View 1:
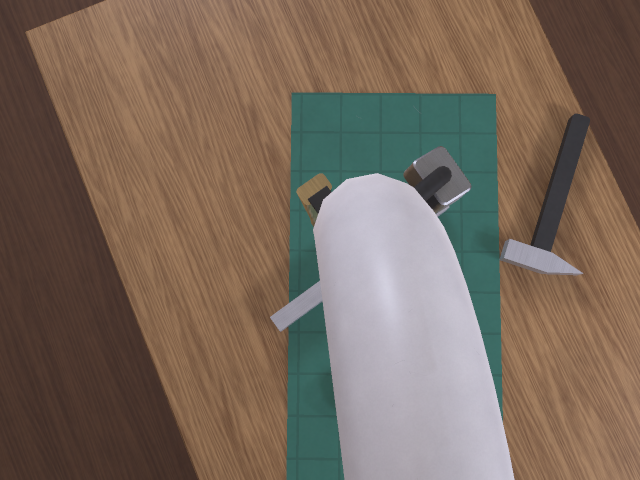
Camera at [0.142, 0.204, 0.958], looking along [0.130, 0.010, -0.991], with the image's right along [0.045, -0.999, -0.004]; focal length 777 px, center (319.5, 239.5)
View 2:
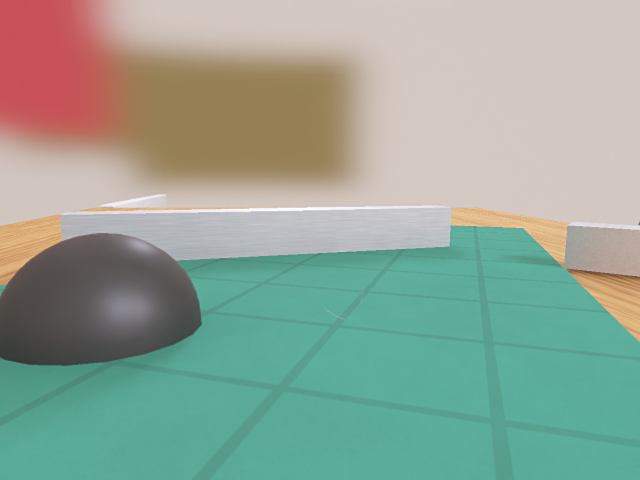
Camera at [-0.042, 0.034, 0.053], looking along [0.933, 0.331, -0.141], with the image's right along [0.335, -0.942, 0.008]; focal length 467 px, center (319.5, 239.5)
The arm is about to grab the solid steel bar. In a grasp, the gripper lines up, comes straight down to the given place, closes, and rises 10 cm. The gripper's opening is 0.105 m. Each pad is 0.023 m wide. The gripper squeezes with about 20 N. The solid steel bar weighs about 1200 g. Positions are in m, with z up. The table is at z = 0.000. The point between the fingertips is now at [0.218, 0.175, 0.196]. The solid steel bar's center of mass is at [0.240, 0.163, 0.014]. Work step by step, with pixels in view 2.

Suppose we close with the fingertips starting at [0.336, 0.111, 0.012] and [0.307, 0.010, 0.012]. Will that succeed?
Open fingertips: [385, 223] and [520, 234]
Their height above the table: 0.012 m
Way in: clear.
The fingers overlap it by 0.017 m from their tips.
They meet a corner or a slope.
That's too steep for friction to hold.
Answer: No.
